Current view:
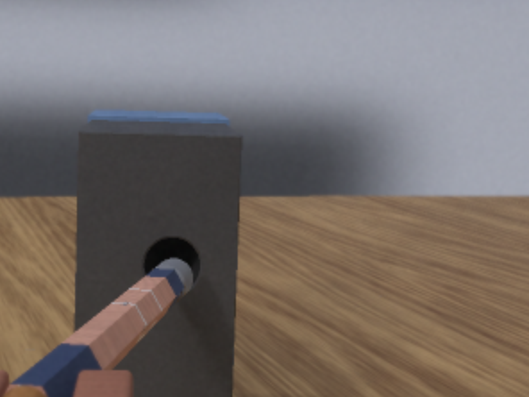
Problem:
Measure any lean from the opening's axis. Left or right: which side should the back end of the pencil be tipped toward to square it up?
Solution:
Right

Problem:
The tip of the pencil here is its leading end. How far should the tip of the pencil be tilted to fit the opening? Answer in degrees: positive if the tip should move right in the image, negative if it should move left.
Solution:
-13°

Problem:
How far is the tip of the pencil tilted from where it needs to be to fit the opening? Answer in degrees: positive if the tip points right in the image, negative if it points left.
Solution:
+13°

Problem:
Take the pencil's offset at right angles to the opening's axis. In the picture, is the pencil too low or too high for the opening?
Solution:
It's too low in the picture.

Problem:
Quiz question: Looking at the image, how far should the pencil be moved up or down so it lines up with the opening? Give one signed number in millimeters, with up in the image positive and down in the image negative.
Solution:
+1 mm

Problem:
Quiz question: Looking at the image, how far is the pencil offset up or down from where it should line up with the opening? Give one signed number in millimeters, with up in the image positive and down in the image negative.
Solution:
-1 mm
